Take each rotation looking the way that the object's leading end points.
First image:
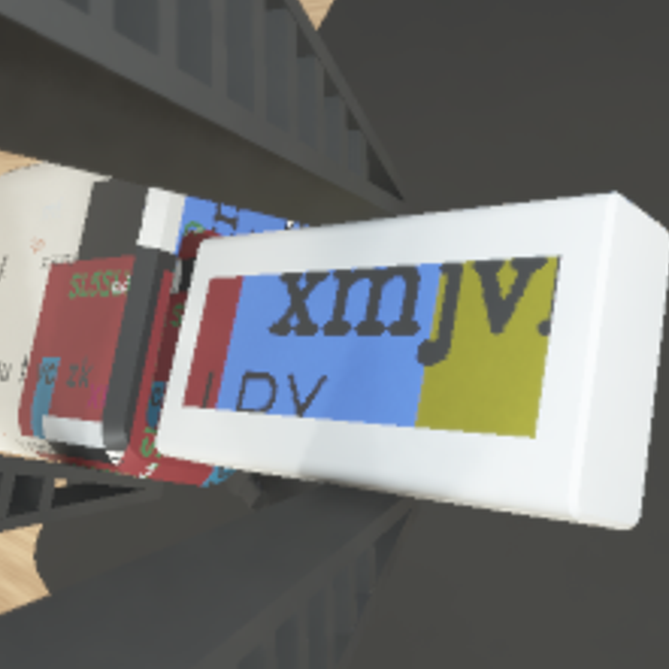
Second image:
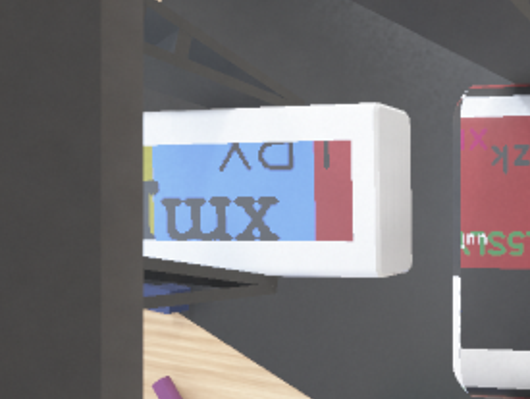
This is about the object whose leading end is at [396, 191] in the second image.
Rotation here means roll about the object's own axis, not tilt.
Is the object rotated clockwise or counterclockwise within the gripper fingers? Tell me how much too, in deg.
Clockwise, 16°
